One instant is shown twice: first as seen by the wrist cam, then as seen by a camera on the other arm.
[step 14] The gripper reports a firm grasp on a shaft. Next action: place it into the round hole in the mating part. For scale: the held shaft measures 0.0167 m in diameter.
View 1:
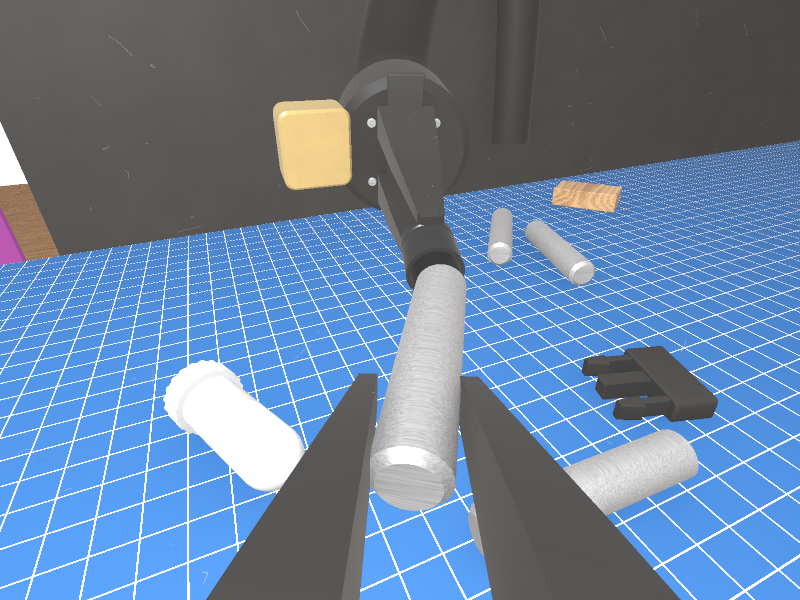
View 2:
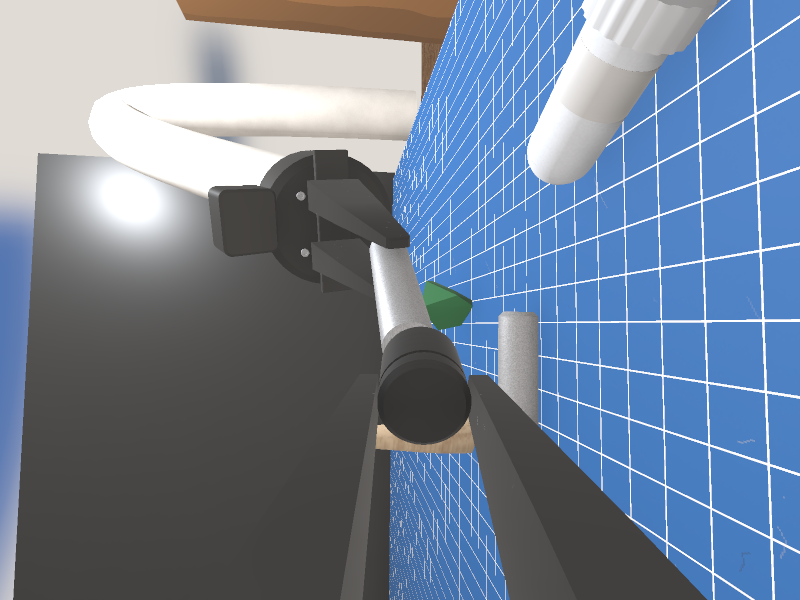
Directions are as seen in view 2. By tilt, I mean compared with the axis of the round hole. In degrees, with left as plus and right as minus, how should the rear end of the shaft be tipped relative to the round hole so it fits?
-5.4°
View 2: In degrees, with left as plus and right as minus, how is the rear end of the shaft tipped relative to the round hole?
+5.4°
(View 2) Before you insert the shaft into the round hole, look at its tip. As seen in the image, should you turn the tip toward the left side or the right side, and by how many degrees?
The left side, 5.4 degrees
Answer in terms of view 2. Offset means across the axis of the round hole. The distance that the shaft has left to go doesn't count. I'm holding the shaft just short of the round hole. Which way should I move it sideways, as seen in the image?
Right.
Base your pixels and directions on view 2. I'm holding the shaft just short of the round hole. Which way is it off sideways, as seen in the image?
Left.
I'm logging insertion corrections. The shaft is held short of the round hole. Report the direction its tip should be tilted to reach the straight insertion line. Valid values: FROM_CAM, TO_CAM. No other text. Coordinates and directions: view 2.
TO_CAM
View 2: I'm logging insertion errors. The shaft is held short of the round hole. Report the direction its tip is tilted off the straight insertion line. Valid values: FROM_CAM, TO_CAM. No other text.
FROM_CAM
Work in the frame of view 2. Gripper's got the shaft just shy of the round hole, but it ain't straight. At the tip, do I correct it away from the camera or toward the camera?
Toward
